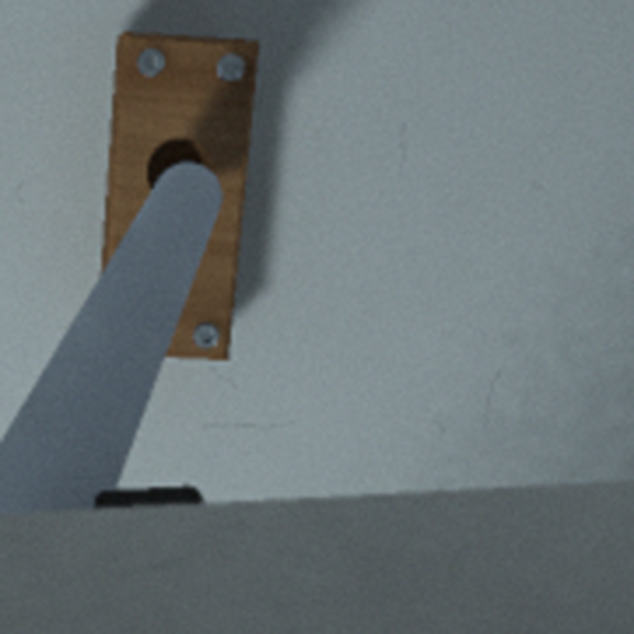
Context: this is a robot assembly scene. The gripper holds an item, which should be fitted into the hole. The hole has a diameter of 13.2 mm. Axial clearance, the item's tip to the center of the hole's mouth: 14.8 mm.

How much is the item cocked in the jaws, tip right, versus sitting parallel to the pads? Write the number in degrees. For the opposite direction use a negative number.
18
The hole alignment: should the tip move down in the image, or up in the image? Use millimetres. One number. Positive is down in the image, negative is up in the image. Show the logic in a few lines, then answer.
Tip at [188, 196], hole at [180, 171]
Gap along the axis ≈ 14.8 mm
Pushed straight in, it lands at [178, 188]
Its miss has a component of 17.2 px down in the image
Scale that way ≈ 5.13 px/mm
Offset = 17.2 / 5.13 = 3.4 mm
So: -3.4
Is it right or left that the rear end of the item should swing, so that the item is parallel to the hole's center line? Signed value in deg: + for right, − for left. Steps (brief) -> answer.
Tip at [188, 196]
50 mm back along its center line: [141, 292]
If it were straight, that would be at [234, 231]
The difference has a component of 88.6 px left
At about 7.18 px/mm, that's 88.6 / 7.18 = 12.3 mm
Its rear end leans asin(12.3 / 50) = 14° that way, so its tip points right
So: 14
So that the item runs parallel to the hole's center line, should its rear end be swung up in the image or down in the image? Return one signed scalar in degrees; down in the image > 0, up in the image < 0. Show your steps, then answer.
Tip at [188, 196]
50 mm back along its center line: [141, 292]
If it were straight, that would be at [234, 231]
The difference has a component of 63.4 px down in the image
At about 7.11 px/mm, that's 63.4 / 7.11 = 8.9 mm
Its rear end leans asin(8.9 / 50) = 10° that way, so its tip points up in the image
So: -10
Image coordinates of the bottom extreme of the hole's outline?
[179, 205]
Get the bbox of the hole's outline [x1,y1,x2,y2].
[146, 137, 213, 205]
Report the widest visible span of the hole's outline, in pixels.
68
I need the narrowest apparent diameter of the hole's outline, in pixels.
66
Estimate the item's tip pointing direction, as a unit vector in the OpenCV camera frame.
[0.24, -0.38, 0.89]
